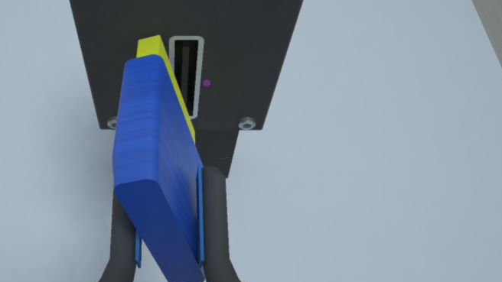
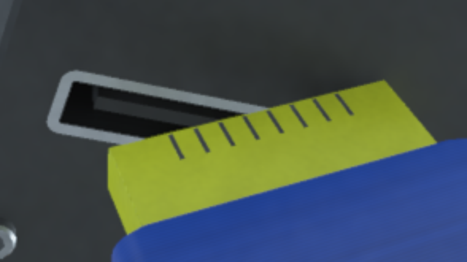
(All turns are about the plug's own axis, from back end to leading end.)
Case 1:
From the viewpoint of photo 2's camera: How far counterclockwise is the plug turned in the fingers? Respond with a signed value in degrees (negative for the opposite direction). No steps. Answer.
17
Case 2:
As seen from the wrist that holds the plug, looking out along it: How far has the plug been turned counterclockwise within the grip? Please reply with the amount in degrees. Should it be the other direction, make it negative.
17
